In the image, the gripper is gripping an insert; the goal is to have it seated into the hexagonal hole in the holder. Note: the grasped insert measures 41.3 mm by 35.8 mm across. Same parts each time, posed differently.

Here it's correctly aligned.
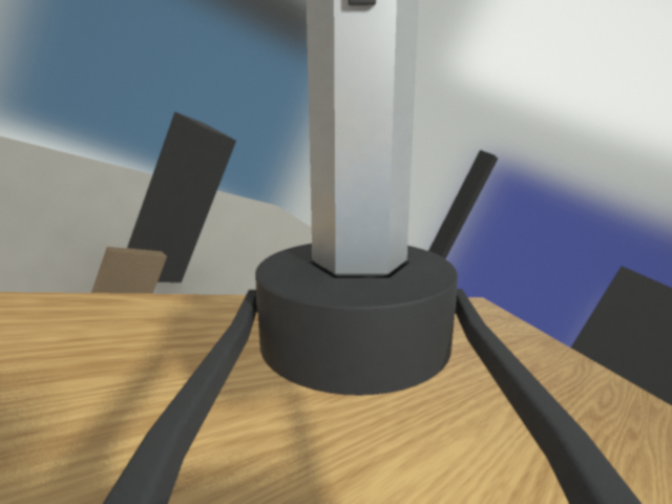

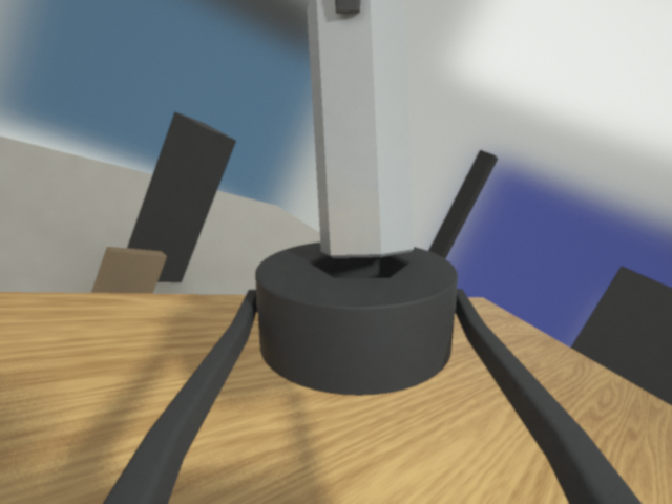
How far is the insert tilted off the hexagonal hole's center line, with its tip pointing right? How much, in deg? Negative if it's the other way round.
4
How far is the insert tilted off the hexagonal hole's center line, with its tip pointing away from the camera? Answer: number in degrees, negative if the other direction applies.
-12
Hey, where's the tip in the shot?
(365, 253)
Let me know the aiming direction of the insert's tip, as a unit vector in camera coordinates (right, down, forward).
[0.05, 0.99, 0.09]

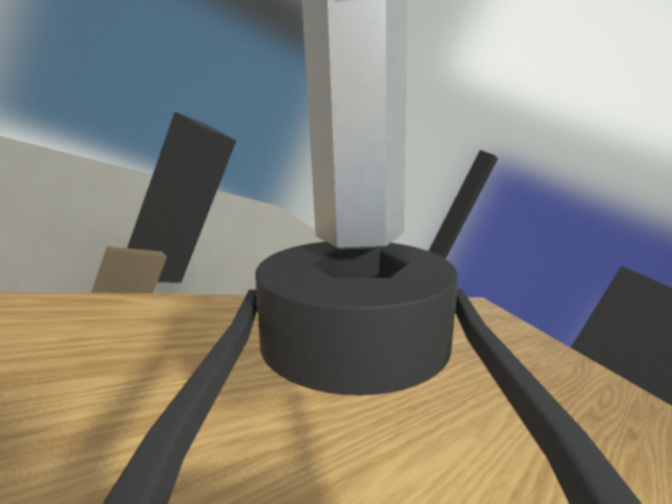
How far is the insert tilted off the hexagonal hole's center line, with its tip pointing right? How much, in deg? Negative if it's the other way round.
2
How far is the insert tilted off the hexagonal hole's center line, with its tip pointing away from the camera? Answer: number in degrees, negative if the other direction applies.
2
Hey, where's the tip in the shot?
(359, 236)
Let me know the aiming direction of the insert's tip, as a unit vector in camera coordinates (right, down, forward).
[0.04, 0.94, 0.33]

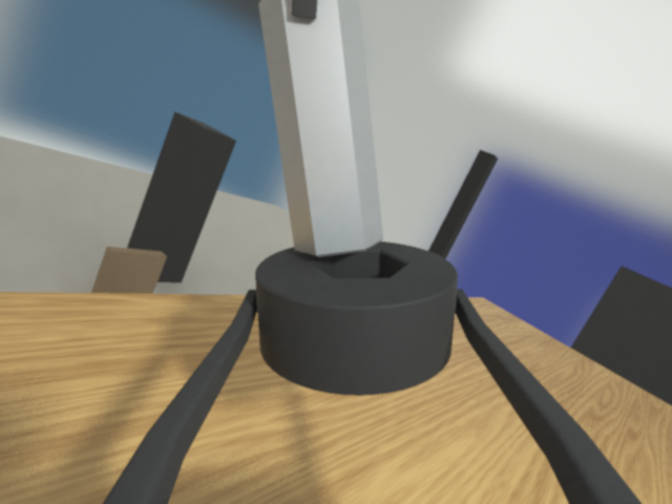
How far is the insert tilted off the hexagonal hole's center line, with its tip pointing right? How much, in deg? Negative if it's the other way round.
7
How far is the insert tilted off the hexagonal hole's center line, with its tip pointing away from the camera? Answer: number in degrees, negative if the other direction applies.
-5
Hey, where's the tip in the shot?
(339, 246)
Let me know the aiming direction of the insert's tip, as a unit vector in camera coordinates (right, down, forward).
[0.12, 0.97, 0.20]

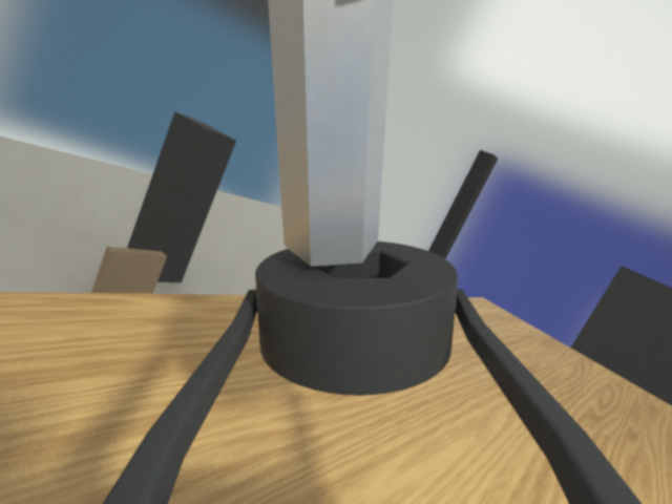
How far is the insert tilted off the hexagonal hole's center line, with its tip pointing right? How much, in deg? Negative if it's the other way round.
-1
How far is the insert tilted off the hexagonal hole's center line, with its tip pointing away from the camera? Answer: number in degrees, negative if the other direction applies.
13
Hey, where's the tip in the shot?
(331, 245)
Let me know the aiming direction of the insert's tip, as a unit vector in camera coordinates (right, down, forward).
[-0.01, 0.86, 0.51]

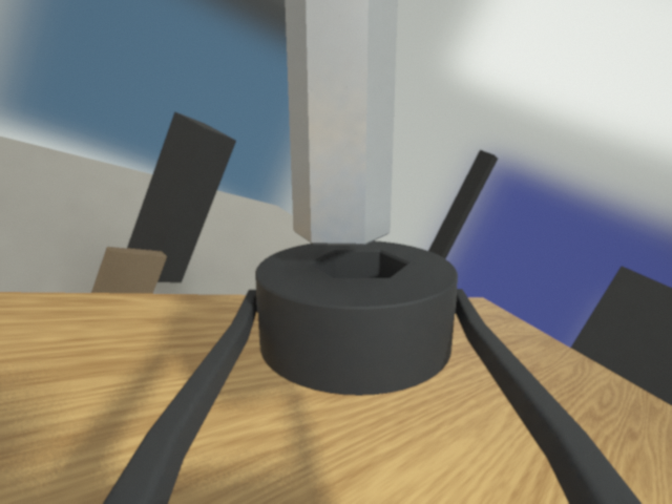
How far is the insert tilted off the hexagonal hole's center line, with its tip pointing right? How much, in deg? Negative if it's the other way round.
0
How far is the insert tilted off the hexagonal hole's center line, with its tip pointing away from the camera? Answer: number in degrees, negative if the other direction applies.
0
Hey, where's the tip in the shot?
(341, 234)
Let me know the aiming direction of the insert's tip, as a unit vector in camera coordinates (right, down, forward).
[0.01, 0.96, 0.29]
